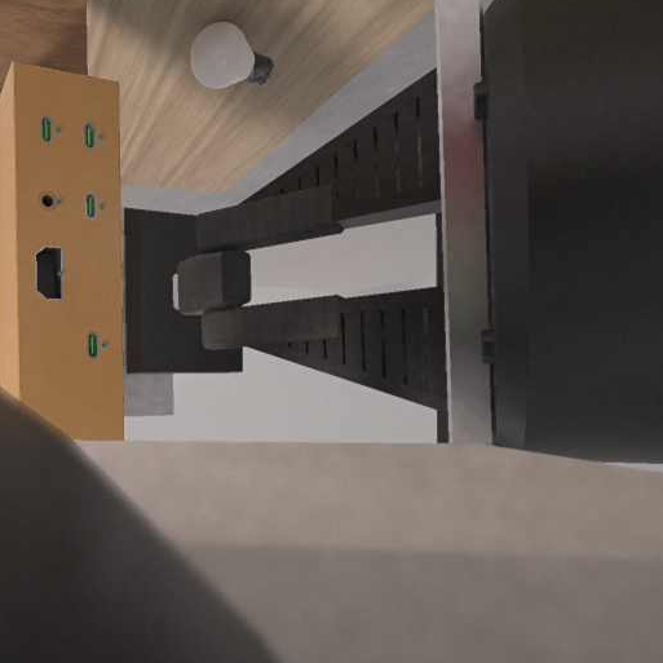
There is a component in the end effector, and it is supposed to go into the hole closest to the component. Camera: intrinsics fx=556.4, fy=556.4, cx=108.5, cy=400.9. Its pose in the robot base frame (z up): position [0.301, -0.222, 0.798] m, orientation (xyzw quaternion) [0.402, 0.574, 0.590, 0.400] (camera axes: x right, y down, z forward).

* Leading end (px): x=177, y=292
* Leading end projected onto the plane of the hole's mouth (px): x=68, y=332
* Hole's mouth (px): x=92, y=345
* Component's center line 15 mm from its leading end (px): x=211, y=283
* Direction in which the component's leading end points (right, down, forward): [-0.36, -0.07, 0.93]
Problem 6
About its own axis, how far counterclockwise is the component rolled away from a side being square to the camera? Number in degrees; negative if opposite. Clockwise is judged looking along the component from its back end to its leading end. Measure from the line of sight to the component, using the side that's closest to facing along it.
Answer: -12
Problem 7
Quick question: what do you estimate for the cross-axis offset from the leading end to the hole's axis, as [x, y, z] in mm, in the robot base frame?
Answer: [0.0, 10.0, 4.8]
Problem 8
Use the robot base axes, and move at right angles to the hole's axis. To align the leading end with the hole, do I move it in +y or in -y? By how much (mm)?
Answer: 10.0 mm +y
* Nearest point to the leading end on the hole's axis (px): x=214, y=313
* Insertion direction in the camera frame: [-0.36, -0.01, 0.93]
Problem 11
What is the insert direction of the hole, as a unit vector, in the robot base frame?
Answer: [1.00, 0.00, 0.00]
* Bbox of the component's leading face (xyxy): [172, 274, 182, 309]
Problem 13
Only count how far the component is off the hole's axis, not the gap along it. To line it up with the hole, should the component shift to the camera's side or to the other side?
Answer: the other side
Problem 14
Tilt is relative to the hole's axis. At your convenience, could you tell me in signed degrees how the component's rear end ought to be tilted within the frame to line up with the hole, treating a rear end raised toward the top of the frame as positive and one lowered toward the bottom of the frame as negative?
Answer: +3°
